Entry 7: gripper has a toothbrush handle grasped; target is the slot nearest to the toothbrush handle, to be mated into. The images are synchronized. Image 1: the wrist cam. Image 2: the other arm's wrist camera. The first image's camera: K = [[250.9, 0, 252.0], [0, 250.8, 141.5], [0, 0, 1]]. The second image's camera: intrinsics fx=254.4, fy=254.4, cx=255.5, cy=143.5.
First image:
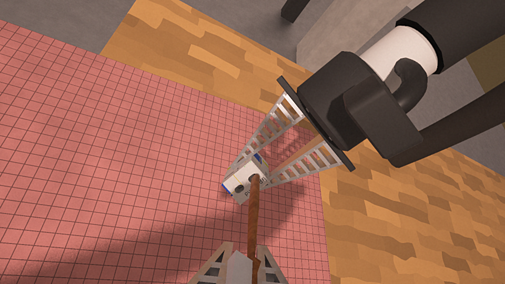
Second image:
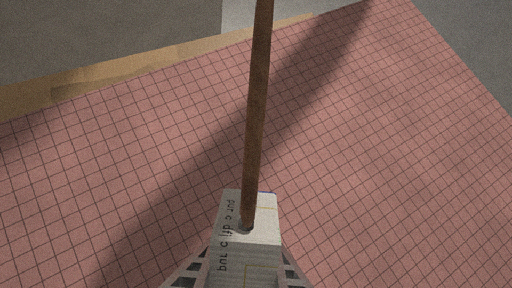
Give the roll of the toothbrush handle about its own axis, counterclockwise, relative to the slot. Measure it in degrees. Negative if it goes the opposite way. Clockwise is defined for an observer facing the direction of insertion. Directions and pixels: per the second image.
13
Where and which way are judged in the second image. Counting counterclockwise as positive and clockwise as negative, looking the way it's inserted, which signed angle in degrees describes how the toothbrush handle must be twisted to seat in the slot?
-13°
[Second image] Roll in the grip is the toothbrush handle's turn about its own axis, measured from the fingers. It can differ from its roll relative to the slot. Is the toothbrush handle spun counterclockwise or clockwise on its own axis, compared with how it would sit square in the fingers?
clockwise
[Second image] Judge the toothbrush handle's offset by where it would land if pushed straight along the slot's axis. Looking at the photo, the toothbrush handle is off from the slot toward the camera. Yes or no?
Yes
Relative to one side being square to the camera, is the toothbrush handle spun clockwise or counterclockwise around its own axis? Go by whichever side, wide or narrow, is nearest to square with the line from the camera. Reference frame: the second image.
counterclockwise
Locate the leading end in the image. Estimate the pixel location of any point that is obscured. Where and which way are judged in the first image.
[255, 177]
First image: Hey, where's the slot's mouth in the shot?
[253, 178]
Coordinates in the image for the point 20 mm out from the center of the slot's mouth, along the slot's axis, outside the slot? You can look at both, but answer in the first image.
[252, 185]
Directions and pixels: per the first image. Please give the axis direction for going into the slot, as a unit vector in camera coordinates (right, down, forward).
[0.03, -0.20, 0.98]
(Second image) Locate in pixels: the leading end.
[246, 223]
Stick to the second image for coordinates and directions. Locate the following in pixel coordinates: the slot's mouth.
[246, 223]
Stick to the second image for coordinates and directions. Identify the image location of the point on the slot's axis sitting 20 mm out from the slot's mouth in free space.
[249, 181]
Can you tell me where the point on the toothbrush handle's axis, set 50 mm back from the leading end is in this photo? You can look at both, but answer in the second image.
[256, 101]
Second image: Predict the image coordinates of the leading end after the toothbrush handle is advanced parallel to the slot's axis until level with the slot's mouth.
[246, 228]
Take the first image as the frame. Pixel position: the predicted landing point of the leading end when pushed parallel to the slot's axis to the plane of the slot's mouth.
[255, 176]
